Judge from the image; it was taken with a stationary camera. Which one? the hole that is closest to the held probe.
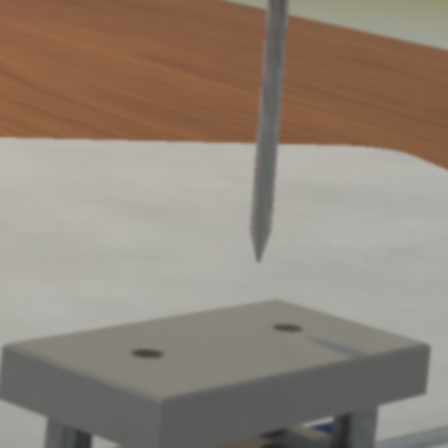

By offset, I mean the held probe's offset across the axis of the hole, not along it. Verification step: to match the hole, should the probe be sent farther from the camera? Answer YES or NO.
NO
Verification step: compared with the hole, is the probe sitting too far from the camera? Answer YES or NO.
YES
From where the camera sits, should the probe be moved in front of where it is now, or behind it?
in front
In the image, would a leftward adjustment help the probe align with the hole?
No
